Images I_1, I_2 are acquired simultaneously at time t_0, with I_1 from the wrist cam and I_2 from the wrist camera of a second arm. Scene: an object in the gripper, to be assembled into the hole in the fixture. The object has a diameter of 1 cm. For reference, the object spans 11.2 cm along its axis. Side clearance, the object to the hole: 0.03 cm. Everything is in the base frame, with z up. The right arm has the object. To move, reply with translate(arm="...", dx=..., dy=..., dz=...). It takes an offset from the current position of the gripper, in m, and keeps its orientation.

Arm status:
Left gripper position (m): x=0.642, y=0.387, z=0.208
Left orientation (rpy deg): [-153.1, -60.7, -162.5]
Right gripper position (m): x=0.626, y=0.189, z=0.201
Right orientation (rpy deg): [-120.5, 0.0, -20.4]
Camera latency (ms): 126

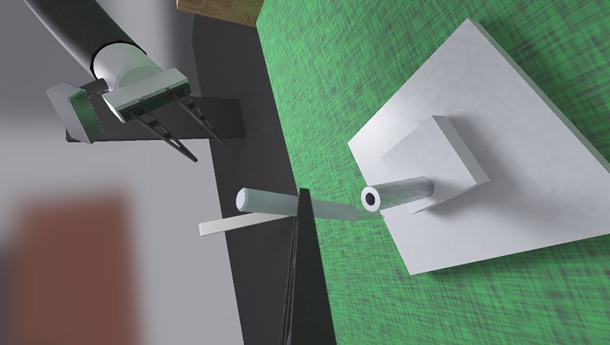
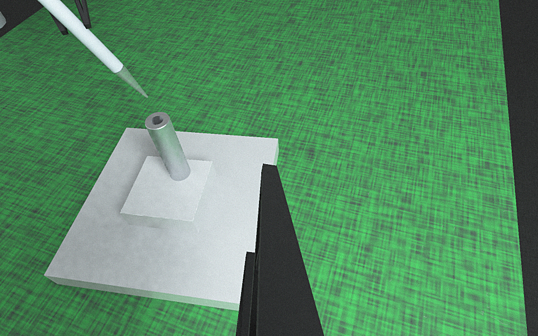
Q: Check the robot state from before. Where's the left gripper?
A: x=0.642, y=0.387, z=0.208

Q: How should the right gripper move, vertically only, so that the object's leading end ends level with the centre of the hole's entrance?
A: translate(arm="right", dx=0.000, dy=0.000, dz=-0.009)
